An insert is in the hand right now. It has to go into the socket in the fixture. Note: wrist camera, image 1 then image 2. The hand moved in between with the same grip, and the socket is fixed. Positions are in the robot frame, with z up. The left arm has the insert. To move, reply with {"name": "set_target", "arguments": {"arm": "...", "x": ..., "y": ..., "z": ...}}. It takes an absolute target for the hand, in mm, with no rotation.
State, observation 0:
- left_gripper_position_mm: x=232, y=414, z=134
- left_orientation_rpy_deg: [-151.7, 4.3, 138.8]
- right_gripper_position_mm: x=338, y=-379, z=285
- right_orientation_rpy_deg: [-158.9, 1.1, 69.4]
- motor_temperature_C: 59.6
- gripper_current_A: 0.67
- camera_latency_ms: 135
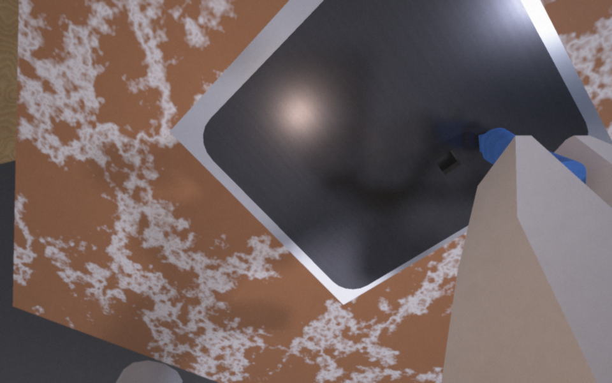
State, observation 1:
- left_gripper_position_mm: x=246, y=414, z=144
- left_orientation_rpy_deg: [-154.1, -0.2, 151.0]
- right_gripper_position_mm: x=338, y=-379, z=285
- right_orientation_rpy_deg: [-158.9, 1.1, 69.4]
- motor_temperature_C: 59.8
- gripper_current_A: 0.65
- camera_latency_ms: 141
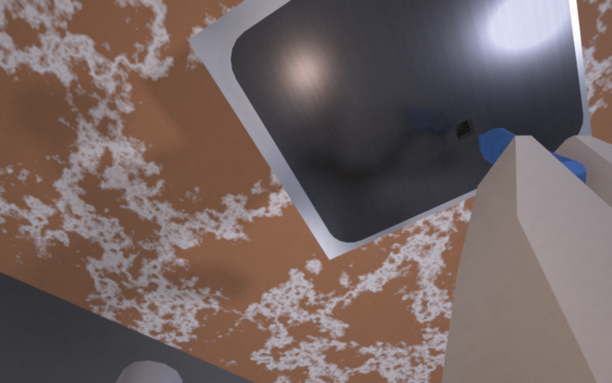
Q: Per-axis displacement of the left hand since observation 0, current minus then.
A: x=14, y=0, z=10
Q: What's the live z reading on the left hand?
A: 144 mm
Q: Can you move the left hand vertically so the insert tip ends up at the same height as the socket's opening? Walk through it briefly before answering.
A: Now at x=246, y=414, z=144
Move by x=0, y=0, z=-12
x: 246 + 0 = 246
y: 414 + 0 = 414
z: 144 - 12 = 132
=> {"name": "set_target", "arguments": {"arm": "left", "x": 246, "y": 414, "z": 132}}
